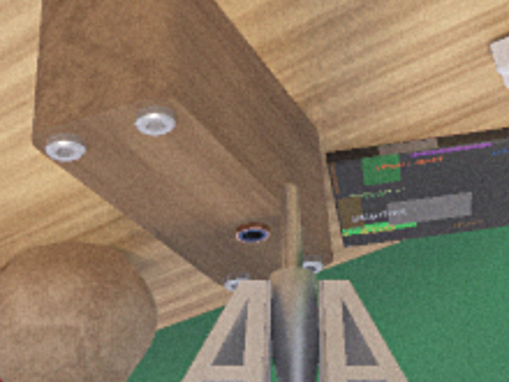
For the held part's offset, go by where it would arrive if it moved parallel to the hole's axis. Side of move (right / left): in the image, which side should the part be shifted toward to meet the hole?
Left
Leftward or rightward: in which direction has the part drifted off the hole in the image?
Rightward
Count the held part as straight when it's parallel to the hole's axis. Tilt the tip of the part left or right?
Left
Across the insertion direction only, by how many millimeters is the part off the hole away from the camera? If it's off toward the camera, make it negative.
-21 mm
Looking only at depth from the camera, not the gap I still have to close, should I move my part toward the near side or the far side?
Toward the far side.
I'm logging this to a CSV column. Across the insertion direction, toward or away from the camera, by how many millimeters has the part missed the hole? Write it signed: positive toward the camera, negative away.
21
